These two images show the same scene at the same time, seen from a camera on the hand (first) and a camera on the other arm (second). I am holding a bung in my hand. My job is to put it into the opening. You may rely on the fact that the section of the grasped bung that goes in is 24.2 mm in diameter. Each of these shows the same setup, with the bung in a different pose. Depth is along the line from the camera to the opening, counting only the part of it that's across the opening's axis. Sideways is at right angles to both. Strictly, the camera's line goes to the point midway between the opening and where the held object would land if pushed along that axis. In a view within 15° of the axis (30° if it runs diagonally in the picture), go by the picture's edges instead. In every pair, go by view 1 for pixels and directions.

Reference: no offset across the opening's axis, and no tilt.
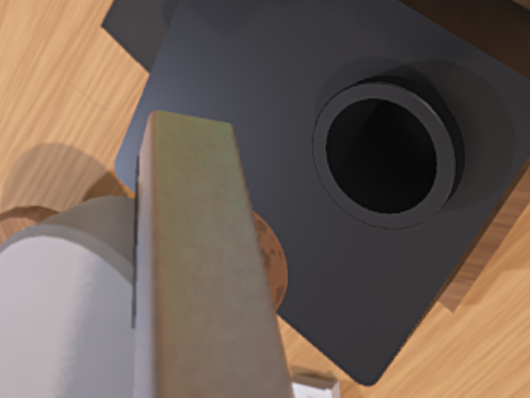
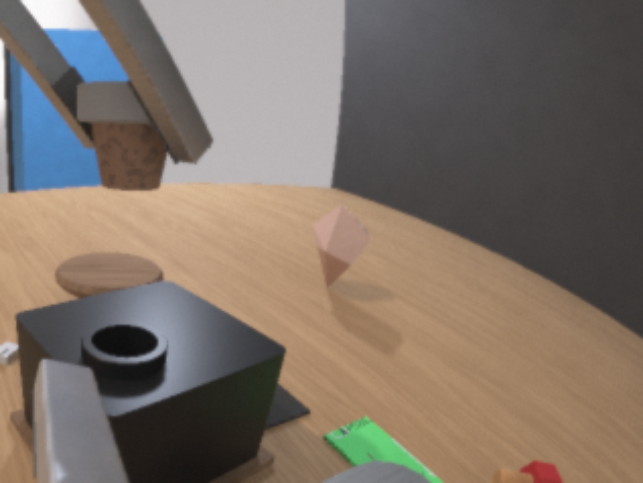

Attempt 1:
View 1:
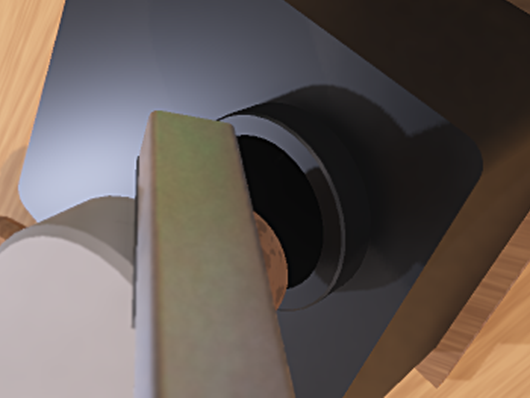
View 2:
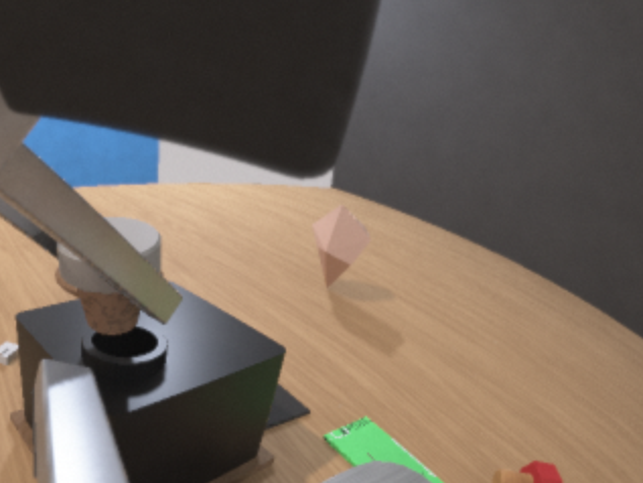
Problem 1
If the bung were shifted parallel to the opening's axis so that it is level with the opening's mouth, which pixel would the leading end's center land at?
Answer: [268, 241]

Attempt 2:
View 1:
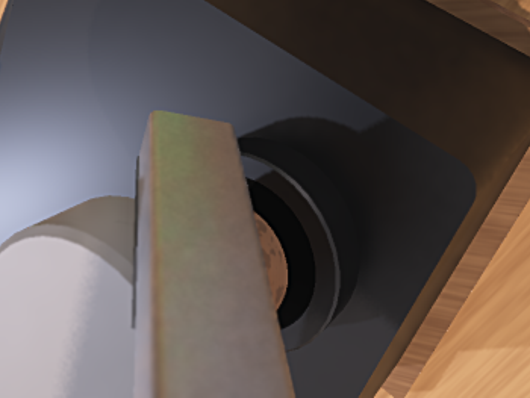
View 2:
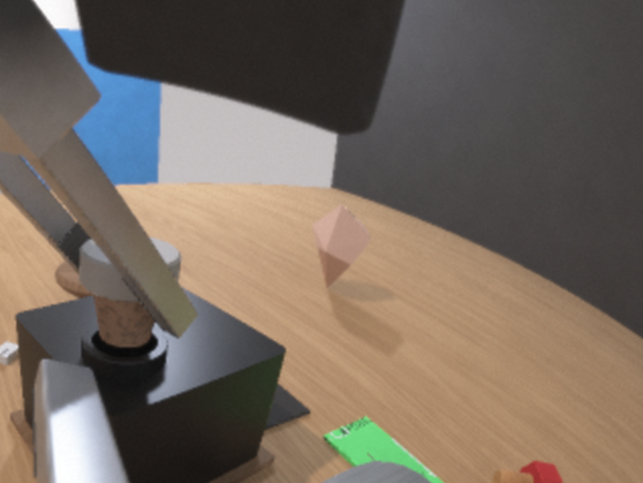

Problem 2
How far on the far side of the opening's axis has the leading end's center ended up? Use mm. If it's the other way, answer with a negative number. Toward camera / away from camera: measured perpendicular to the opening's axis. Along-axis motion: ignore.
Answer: 0

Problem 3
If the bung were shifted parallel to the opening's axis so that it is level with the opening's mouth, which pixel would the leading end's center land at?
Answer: [241, 254]

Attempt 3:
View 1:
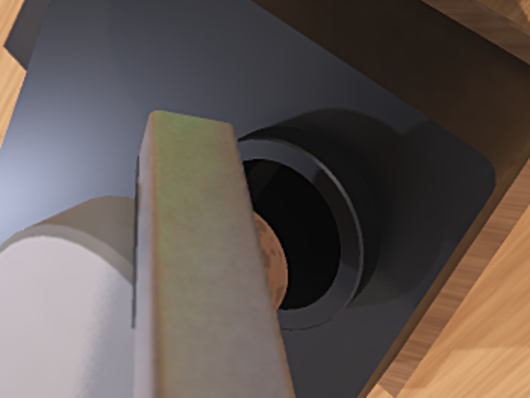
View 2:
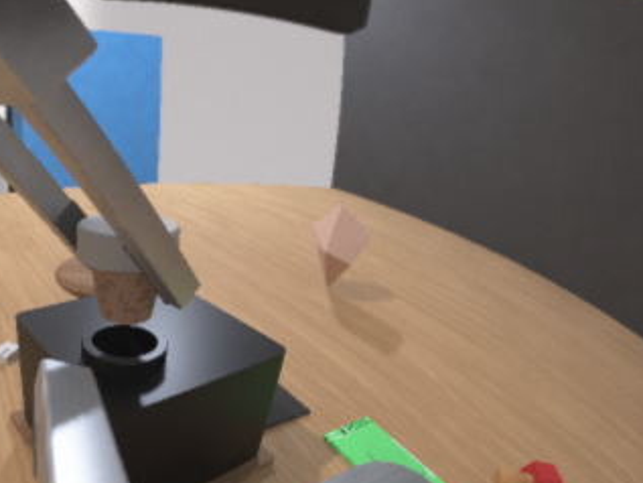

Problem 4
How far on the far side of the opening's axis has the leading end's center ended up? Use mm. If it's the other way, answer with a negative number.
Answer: 0

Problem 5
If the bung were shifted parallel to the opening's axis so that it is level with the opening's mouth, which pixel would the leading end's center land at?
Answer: [270, 234]

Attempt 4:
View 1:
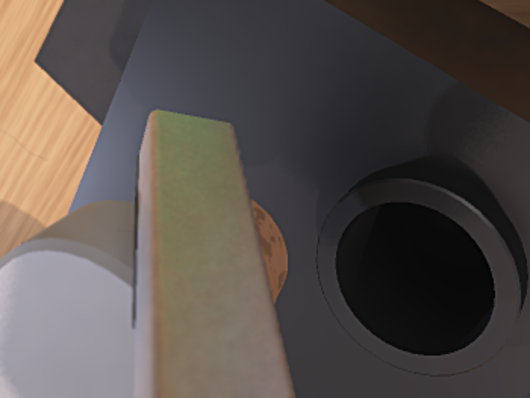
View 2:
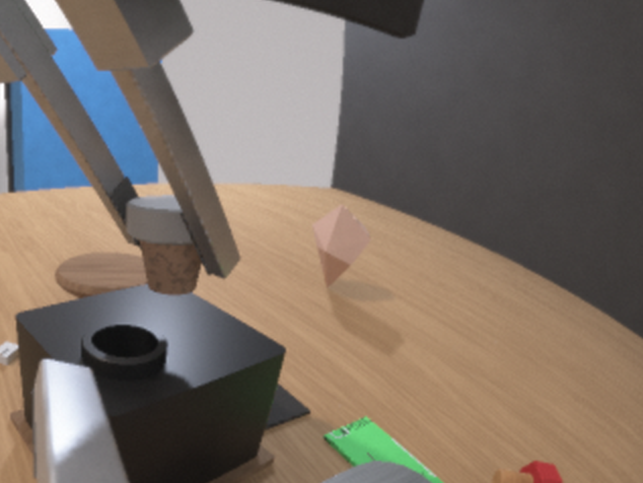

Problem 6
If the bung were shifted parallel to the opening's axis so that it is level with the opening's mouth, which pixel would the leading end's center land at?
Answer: [276, 209]
